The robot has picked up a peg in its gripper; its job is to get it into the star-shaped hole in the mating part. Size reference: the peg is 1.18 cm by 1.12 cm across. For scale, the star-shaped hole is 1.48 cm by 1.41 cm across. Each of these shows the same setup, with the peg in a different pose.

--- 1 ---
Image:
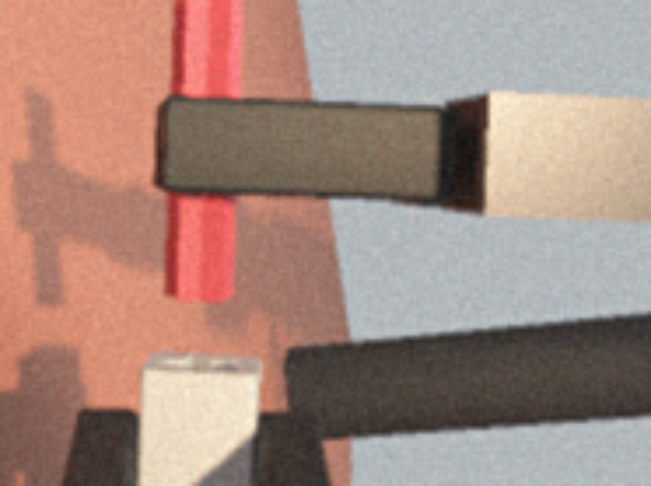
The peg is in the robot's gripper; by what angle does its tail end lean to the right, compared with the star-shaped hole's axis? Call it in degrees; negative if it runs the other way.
0.0
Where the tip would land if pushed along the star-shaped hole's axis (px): x=196, y=359
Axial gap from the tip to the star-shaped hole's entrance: 10.3 mm

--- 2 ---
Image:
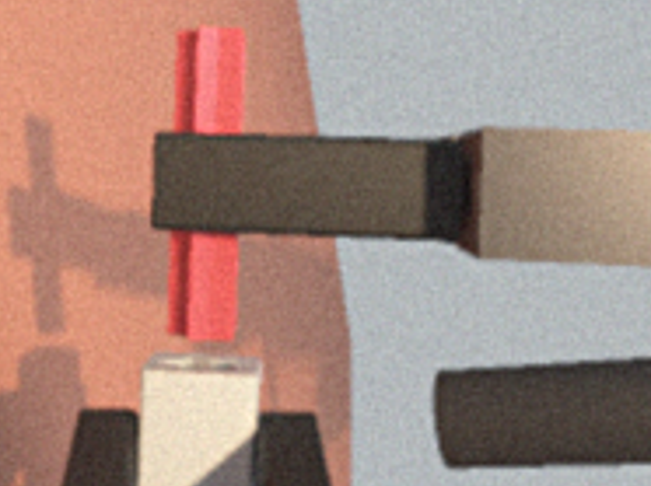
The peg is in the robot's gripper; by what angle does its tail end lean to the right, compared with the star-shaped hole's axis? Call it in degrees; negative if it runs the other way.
0.0
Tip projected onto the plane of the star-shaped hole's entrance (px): x=202, y=363
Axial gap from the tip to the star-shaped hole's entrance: 4.5 mm

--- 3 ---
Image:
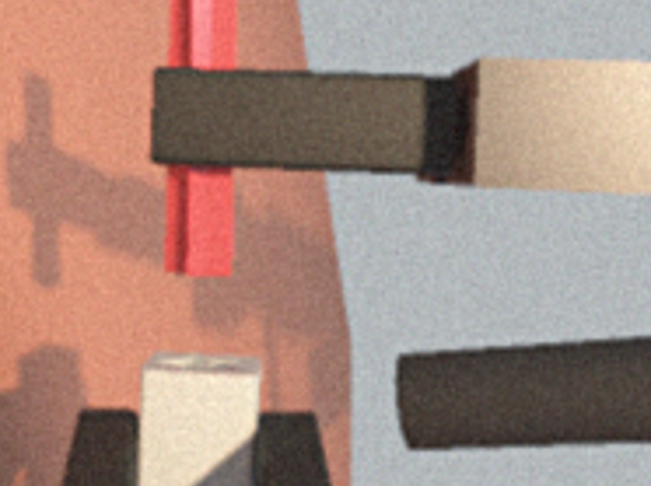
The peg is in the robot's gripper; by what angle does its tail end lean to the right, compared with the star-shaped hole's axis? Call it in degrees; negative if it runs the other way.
-0.8
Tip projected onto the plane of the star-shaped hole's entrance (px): x=198, y=360
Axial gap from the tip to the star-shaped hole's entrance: 14.7 mm

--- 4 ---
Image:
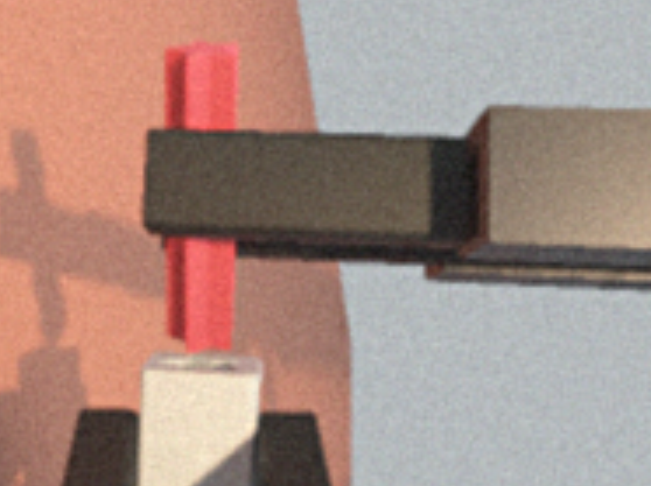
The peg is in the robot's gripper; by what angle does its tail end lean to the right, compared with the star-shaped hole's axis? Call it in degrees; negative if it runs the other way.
-1.4
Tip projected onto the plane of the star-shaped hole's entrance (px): x=201, y=358
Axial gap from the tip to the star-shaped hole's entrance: 3.3 mm

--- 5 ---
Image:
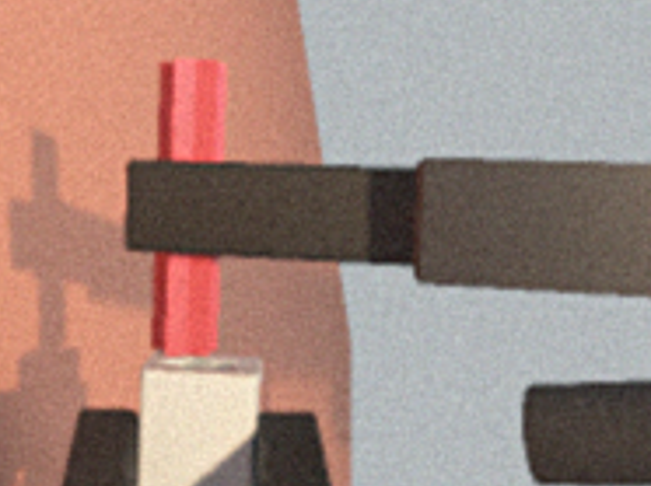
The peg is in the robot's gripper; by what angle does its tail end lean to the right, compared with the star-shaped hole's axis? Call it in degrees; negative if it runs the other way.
0.0
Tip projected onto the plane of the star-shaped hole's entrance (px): x=184, y=352
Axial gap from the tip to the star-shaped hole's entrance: 0.2 mm

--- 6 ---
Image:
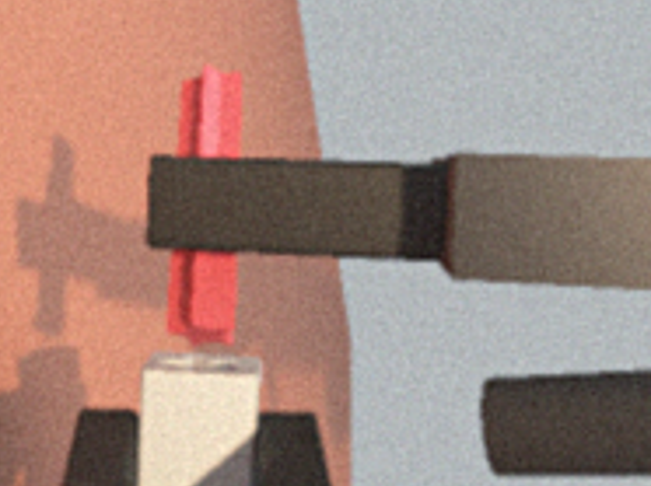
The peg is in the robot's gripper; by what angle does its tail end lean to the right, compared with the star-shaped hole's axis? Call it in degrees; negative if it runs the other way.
0.6
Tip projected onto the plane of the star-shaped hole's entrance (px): x=202, y=365
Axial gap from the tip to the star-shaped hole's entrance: 4.9 mm

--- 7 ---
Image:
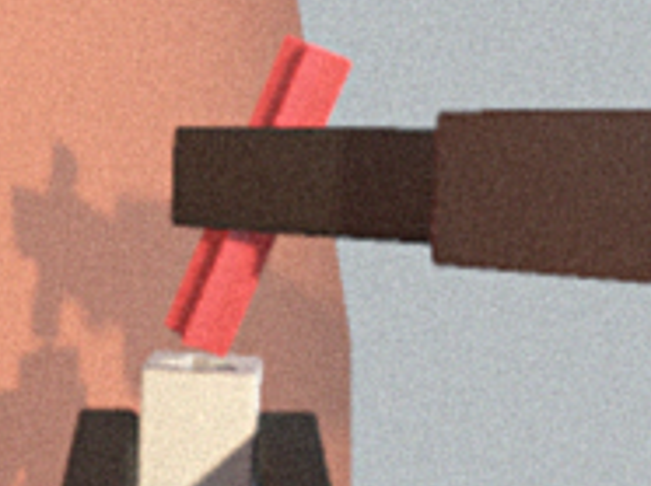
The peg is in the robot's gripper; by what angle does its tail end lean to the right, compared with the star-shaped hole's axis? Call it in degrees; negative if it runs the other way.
20.6
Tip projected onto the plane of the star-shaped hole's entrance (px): x=197, y=367
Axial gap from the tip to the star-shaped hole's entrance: 4.4 mm

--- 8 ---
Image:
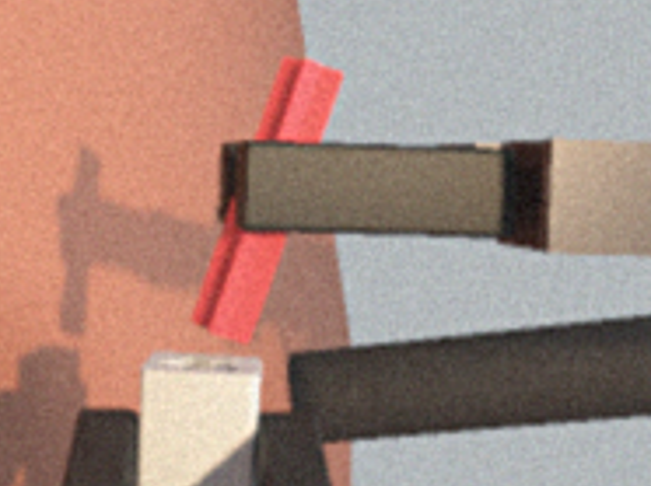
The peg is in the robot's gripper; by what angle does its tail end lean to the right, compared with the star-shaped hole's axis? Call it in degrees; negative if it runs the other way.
17.5
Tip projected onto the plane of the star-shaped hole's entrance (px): x=221, y=349
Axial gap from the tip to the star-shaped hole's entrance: 2.9 mm
